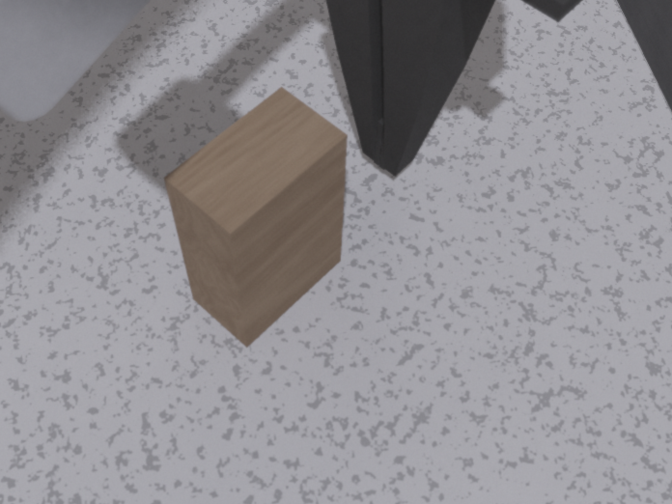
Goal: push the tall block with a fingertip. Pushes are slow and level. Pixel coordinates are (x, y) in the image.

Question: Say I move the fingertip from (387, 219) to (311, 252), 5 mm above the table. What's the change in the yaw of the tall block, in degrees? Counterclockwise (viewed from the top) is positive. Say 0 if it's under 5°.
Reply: 0
